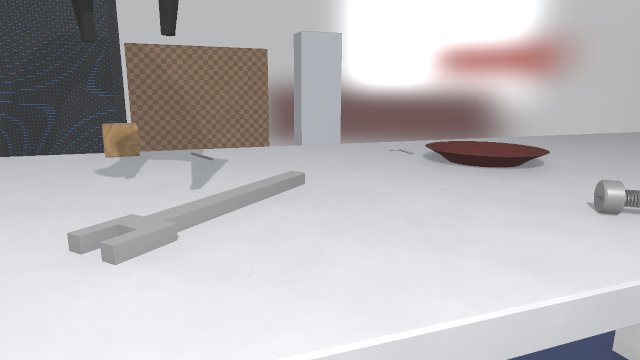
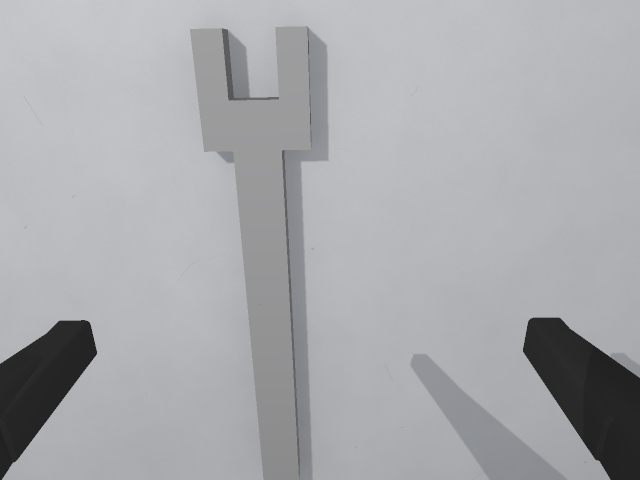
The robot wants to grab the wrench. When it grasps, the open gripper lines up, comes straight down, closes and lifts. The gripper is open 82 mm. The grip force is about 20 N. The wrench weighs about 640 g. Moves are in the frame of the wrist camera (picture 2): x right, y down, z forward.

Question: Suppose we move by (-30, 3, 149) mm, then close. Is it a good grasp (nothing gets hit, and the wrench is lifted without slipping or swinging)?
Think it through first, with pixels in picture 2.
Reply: Open fingertips: (179, 281) and (338, 280)
Their height above the table: 6 mm
Way in: clear.
The fingers overlap it by 7 mm from their tips.
Width at the pads: 21 mm
Once gripped, the pads press on it head-on.
Weight: about 640 g
Center of mass: (268, 280), 0 mm horizontally from the middle of where it's gripped
The pads can hold that.
Answer: Yes

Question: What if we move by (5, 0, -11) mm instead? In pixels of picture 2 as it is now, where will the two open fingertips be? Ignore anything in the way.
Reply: (91, 351) and (584, 348)

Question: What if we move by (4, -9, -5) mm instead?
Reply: (105, 293) and (563, 290)

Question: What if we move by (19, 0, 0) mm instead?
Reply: (194, 337) and (624, 334)

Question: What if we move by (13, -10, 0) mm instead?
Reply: (164, 282) and (594, 280)

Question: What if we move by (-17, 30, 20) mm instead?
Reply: (64, 445) and (413, 444)

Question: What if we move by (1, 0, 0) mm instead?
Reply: (102, 338) and (531, 336)

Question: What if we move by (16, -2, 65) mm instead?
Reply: (238, 289) and (484, 287)

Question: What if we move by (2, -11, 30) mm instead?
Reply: (161, 270) and (482, 268)
